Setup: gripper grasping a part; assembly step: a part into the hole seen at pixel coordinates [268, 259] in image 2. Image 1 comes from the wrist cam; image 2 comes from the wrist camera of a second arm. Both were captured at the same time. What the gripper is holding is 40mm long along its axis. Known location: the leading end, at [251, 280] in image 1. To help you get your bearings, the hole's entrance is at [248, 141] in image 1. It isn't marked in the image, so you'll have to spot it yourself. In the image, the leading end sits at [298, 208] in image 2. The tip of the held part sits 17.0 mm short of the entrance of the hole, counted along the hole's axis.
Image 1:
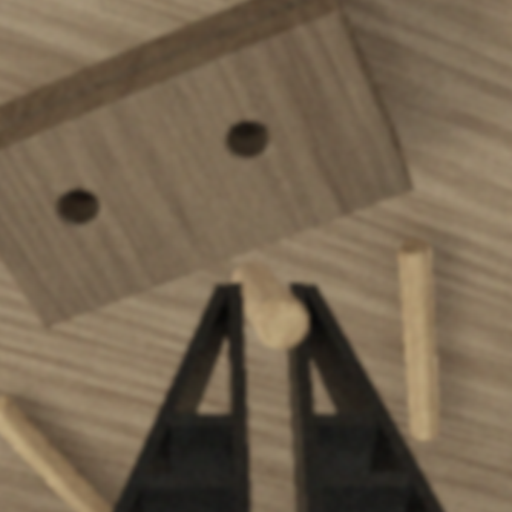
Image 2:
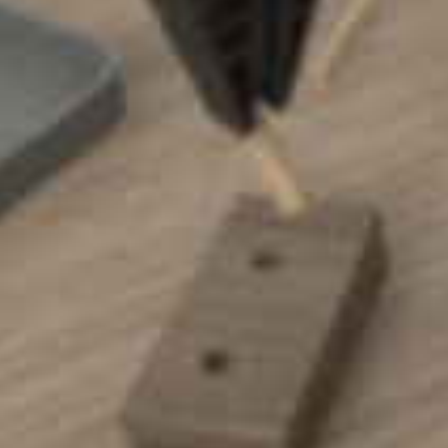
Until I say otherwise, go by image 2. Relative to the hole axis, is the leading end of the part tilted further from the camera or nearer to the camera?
nearer
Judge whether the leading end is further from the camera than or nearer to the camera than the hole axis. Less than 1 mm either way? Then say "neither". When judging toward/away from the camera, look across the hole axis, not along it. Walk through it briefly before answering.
Image 2: leading end at [298, 208], hole at [268, 259]
Image 1: leading end at [251, 280], hole at [248, 141]
Let g be the gap along the axis, d the offset away from image 2's camera, and s the offset to the right in image 2
s ≈ 7.0 mm
In image 2 it looks 7.3 mm out along the axis: 0.76 g + 0.65 d - 0.01 s = 7.3
In image 1 it looks 17.8 mm out along the axis: 0.49 g - 0.61 d + 0.62 s = 17.8
Solving: g = 16.9 mm, d = -8.5 mm
Answer: nearer
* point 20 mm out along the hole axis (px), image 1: [255, 220]
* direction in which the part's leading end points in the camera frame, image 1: [-0.03, -0.08, 1.00]
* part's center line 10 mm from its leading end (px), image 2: [271, 158]
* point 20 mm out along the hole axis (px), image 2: [250, 173]
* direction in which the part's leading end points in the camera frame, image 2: [0.45, 0.87, 0.22]
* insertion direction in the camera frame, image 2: [0.10, 0.80, 0.59]
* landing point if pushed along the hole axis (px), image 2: [311, 281]
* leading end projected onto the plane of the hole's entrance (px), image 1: [246, 210]
